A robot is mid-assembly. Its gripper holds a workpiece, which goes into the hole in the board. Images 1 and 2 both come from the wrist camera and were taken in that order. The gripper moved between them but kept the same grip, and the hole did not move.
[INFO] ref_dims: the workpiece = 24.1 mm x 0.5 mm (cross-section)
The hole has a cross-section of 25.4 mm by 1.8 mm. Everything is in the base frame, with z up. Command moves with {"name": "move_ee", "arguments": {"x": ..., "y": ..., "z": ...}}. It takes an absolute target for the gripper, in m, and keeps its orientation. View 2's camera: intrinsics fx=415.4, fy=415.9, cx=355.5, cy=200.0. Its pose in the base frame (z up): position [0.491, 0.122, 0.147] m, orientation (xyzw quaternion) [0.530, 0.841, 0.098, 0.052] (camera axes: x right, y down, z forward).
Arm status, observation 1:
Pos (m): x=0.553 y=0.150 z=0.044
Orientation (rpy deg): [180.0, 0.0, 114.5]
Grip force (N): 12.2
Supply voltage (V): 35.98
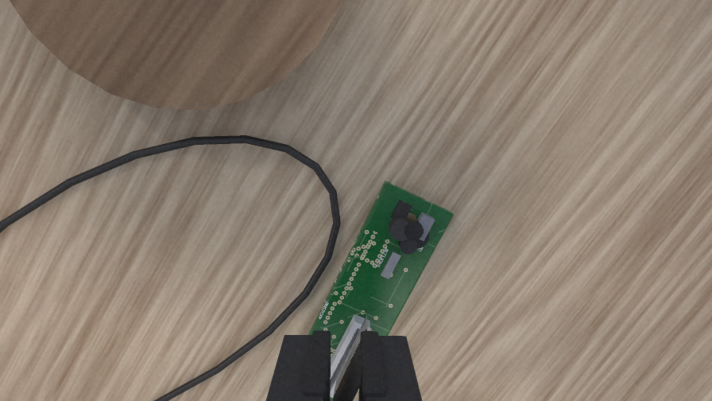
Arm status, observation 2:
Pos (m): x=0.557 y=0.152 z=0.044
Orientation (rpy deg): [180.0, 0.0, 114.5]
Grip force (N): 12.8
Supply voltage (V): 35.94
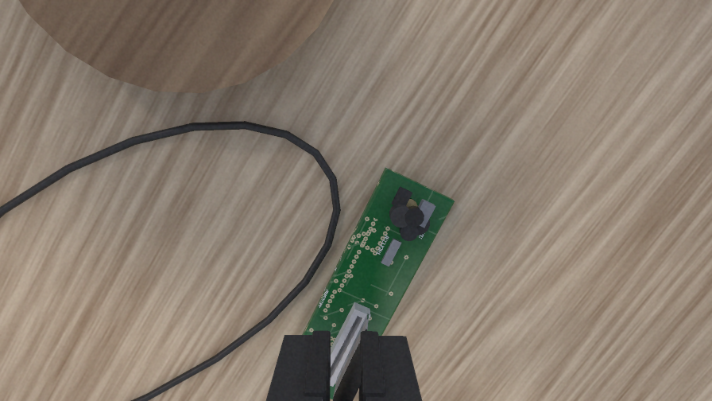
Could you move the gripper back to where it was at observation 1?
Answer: {"name": "move_ee", "arguments": {"x": 0.553, "y": 0.150, "z": 0.044}}

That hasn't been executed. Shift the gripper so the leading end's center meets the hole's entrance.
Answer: {"name": "move_ee", "arguments": {"x": 0.564, "y": 0.152, "z": 0.036}}

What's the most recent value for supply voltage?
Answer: 35.94 V

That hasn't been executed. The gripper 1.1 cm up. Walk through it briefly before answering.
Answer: Now at x=0.557 y=0.152 z=0.044
Move by x=0.000 y=0.000 z=0.011
x: 0.557 + 0.000 = 0.557
y: 0.152 + 0.000 = 0.152
z: 0.044 + 0.011 = 0.055
Final answer: {"name": "move_ee", "arguments": {"x": 0.557, "y": 0.152, "z": 0.055}}
